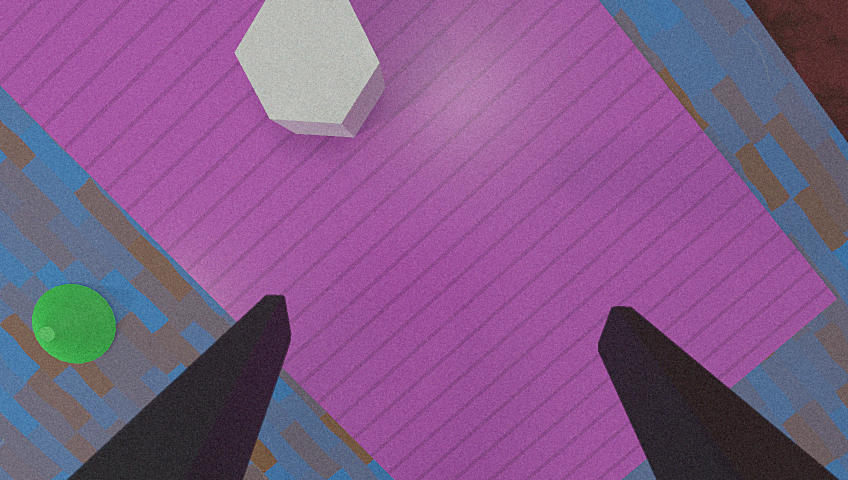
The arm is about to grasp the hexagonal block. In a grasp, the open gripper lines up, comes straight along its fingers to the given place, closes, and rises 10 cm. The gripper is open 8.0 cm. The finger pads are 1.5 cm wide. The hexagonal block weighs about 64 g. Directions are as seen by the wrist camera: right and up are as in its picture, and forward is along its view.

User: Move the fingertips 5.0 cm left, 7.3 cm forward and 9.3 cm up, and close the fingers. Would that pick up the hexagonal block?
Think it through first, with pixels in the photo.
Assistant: Open fingertips: [230, 67] and [416, 76]
Their height above the table: 1.6 cm
Way in: clear.
The fingers overlap it by 2.5 cm from their tips.
Width at the pads: 5.5 cm
Once gripped, the pads press on it head-on.
Weight: about 64 g
Center of mass: [318, 72]
The pads can hold that.
Answer: Yes.
